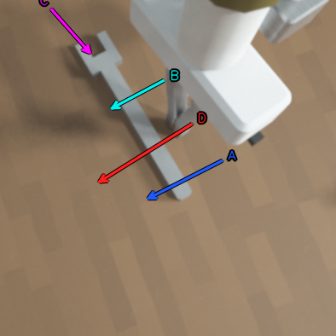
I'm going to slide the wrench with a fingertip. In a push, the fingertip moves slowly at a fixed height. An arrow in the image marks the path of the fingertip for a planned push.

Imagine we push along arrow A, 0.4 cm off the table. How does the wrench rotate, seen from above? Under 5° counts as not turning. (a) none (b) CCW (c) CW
c

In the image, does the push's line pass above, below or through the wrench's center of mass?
Below it

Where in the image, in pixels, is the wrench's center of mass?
[131, 109]
